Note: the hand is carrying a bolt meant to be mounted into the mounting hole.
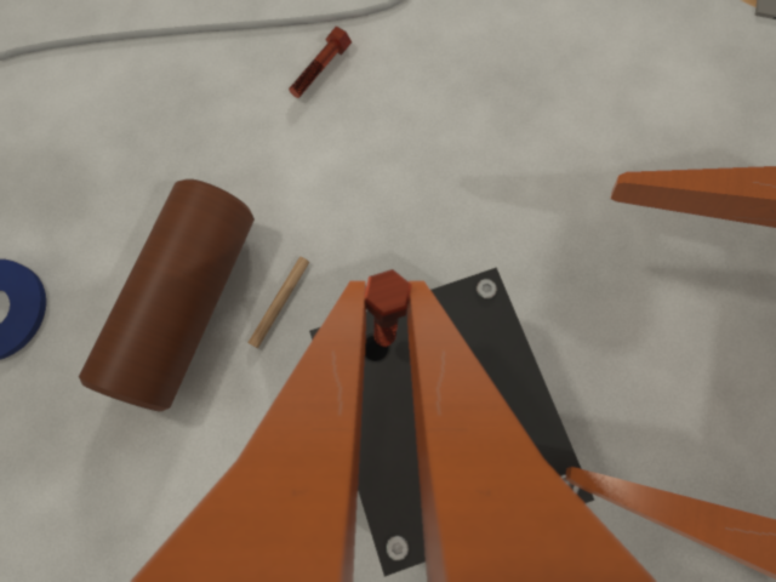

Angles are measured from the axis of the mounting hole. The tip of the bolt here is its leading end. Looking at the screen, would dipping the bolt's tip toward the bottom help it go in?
No

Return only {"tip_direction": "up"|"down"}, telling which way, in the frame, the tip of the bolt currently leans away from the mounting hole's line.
{"tip_direction": "down"}

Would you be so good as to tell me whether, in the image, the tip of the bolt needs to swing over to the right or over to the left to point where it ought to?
It needs to swing 3° over to the right.

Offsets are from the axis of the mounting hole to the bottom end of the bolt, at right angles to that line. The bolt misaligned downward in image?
No

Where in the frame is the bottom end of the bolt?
(385, 335)

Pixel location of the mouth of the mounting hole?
(375, 347)

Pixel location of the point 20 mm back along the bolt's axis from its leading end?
(386, 312)

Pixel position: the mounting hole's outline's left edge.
(362, 347)

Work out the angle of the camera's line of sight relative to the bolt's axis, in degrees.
16

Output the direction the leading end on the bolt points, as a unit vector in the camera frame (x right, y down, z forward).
[-0.01, 0.35, 0.94]

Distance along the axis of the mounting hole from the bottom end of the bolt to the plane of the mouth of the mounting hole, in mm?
Can't tell exactly when looking along the axis: probably 6 to 23 mm. A look from the side would settle it.

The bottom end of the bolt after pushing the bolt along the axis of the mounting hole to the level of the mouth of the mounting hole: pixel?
(386, 342)
